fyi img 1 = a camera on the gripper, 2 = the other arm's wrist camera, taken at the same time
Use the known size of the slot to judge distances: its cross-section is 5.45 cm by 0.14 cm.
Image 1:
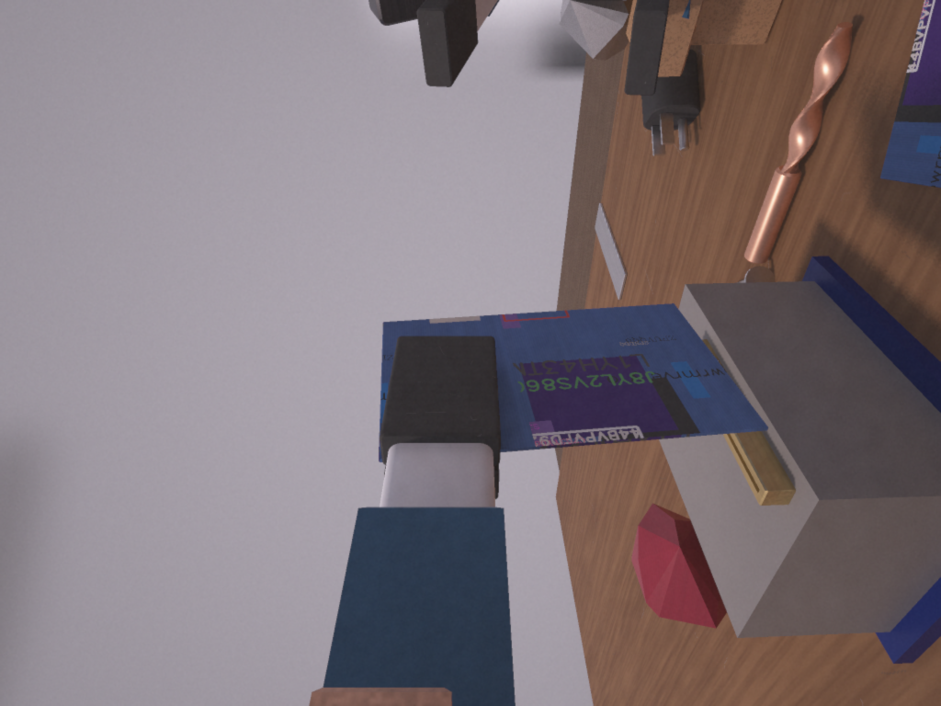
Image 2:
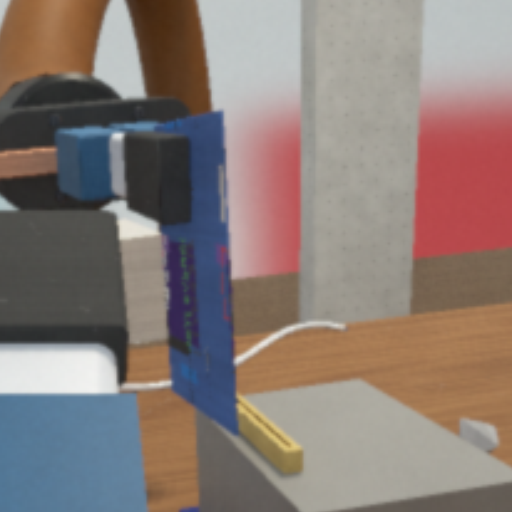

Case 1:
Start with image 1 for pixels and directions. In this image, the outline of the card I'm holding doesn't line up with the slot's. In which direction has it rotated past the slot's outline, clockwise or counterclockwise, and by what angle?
Counterclockwise, 3°.
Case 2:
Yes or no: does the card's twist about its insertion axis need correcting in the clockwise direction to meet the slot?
Yes
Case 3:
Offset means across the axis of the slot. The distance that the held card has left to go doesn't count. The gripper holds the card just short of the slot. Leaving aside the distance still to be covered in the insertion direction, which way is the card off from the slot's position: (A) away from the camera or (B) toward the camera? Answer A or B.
B
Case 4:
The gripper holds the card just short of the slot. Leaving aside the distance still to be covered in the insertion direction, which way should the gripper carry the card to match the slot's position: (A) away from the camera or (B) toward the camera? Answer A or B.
A
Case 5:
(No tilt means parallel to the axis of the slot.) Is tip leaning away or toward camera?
away
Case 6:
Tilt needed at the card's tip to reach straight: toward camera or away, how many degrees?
Toward, 3°
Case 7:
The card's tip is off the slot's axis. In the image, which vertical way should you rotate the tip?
Down
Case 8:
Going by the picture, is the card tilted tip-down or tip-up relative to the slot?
tip-up
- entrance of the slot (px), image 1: x=716, y=411
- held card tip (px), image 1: x=714, y=357
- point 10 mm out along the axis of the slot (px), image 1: x=680, y=412
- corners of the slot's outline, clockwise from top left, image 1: x=686, y=350, x=758, y=486, x=756, y=490, x=685, y=354
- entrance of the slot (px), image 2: x=254, y=414
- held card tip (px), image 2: x=201, y=411
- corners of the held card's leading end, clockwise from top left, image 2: x=172, y=391, x=175, y=391, x=236, y=435, x=233, y=435
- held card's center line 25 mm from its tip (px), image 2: x=196, y=331
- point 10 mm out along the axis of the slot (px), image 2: x=253, y=384
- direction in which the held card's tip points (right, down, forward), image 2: [0.09, 0.96, 0.25]
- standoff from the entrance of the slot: 4 mm
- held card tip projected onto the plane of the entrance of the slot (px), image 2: x=202, y=424
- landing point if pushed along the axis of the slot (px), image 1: x=731, y=357
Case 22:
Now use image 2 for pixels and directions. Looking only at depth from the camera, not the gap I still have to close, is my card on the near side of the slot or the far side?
It's on the near side.
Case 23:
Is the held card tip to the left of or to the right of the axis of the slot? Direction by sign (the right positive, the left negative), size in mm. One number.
-16
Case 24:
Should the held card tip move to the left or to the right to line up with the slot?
right
